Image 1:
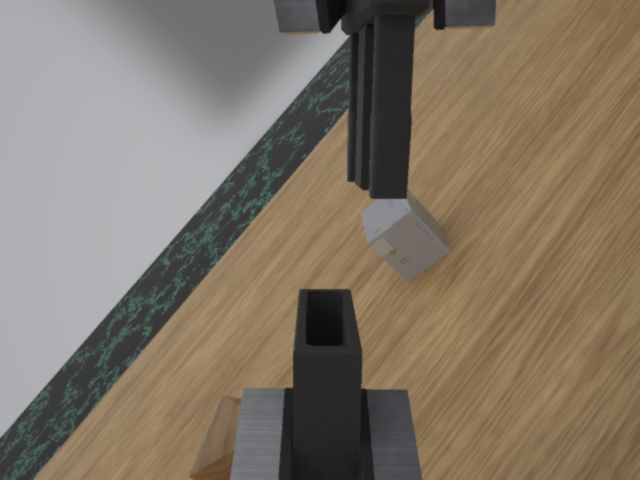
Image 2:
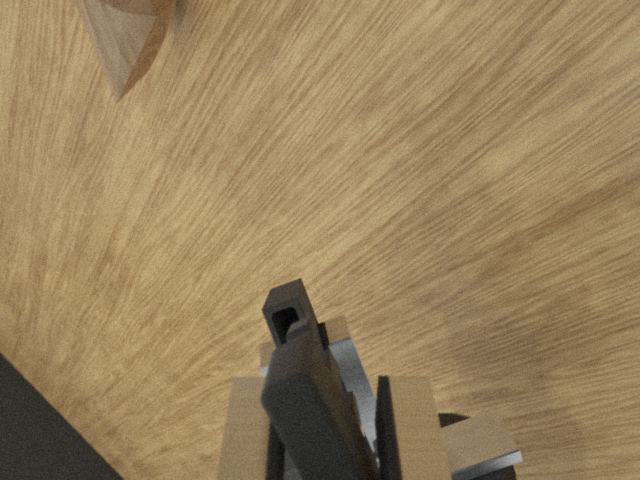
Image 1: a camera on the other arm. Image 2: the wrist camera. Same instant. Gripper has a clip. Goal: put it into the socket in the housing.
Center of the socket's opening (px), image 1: (326, 314)
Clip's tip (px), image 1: (373, 188)
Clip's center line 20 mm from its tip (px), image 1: (377, 69)
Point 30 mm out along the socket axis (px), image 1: (328, 144)
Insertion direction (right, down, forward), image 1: [-0.01, 0.97, 0.23]
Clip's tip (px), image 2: (323, 362)
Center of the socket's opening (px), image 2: (299, 355)
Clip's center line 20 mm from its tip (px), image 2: (324, 395)
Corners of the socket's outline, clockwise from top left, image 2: (269, 314), (294, 305), (328, 395), (304, 404)
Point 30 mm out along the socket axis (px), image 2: (294, 397)
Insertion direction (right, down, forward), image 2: [0.00, -0.11, 0.99]
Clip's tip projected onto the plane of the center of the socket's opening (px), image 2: (323, 335)
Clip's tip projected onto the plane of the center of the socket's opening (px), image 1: (369, 309)
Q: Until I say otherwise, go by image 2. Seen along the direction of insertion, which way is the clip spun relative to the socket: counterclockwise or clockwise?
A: It's spun counterclockwise.
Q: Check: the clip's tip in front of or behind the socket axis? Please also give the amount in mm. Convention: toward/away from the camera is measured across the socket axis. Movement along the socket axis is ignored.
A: 6 mm in front
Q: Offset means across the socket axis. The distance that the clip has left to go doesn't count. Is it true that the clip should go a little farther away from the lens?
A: Yes
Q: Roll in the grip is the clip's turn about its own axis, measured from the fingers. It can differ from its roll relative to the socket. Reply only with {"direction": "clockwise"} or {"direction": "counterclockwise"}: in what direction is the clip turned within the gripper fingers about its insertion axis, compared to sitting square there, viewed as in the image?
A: {"direction": "counterclockwise"}
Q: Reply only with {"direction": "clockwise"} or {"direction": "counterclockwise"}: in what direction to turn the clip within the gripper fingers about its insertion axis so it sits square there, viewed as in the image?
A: {"direction": "clockwise"}
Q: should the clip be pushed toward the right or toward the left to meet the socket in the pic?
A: toward the left
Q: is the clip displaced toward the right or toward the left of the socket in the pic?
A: toward the right
